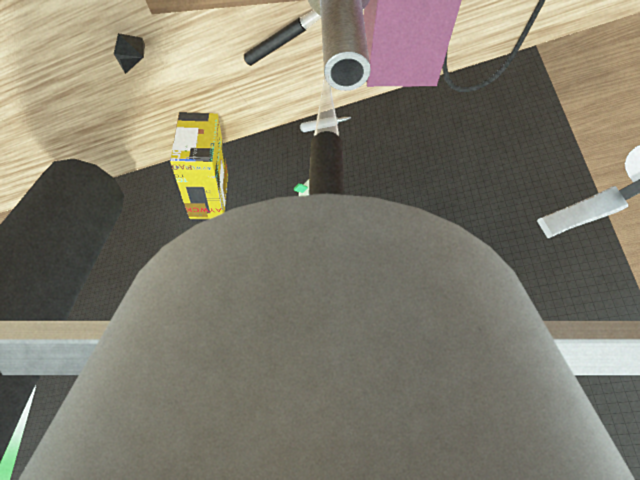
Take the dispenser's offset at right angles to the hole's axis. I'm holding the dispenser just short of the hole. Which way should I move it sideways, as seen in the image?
Right.
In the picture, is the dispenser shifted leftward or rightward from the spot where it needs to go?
It's shifted leftward.
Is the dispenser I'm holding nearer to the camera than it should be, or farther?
It's nearer than it should be.
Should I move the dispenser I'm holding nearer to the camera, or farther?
I should move it farther.
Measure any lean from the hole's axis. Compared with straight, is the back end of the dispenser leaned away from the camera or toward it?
Toward the camera
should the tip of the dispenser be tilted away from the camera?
no
